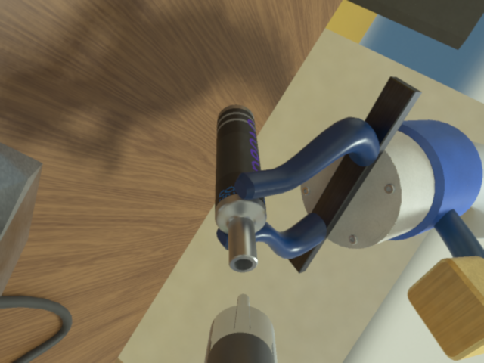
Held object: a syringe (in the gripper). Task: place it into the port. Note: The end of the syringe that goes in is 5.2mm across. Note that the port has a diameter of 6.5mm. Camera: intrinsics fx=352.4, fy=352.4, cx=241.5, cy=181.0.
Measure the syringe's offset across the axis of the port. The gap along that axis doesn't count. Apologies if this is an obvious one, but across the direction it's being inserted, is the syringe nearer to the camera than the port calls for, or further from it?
further

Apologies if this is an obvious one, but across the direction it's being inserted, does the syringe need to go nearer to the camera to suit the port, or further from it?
nearer

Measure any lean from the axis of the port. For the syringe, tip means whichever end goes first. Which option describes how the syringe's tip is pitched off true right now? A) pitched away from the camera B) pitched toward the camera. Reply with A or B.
A

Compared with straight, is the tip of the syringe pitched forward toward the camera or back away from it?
The tip is pitched back away from the camera.

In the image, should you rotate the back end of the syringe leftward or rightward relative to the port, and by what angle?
Rightward, 2.7°

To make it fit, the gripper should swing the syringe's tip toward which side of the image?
Left

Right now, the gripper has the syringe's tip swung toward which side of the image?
Right
